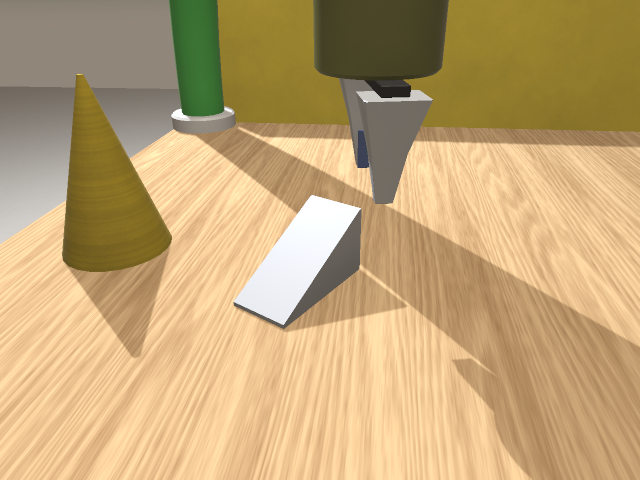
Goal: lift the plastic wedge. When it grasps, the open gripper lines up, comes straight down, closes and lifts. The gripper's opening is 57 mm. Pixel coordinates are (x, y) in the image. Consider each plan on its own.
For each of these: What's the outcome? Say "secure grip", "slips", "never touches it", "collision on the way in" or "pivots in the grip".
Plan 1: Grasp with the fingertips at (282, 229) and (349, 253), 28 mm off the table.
secure grip
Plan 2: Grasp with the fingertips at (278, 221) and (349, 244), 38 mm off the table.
never touches it
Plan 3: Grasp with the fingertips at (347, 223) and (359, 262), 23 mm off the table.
slips
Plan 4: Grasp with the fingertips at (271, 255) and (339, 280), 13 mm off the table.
secure grip
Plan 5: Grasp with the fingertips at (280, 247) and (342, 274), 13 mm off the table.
secure grip
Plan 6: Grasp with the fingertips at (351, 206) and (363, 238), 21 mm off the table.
collision on the way in
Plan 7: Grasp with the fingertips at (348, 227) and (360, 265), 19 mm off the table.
slips
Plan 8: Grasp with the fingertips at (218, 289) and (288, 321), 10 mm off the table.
never touches it
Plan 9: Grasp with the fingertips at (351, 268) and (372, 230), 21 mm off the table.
slips
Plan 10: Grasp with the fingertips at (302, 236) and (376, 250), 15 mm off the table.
secure grip
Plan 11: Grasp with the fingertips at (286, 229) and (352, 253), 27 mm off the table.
secure grip
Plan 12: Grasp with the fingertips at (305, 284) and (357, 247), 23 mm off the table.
collision on the way in
